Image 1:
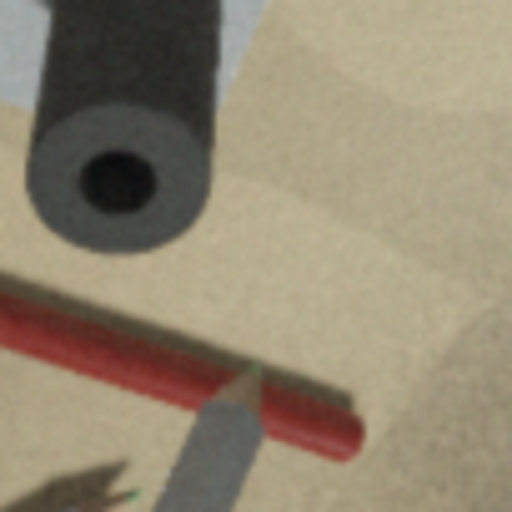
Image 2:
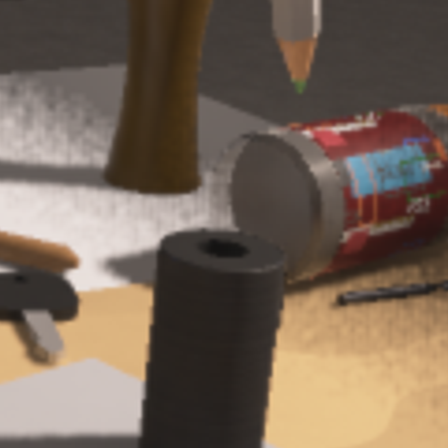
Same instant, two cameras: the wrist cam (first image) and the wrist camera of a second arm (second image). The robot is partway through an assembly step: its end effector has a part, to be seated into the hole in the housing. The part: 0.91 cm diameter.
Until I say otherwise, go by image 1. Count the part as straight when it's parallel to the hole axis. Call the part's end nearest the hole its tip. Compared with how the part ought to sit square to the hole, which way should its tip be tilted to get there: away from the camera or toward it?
Toward it
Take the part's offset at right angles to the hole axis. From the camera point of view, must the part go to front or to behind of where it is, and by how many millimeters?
To front, 4.4 mm
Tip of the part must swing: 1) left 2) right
1
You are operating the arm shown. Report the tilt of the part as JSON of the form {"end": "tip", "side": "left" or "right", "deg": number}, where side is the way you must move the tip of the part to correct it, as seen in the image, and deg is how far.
{"end": "tip", "side": "left", "deg": 14}
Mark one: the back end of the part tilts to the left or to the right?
left
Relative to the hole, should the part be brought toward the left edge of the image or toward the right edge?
It should be brought toward the left edge.
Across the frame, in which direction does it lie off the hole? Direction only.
right
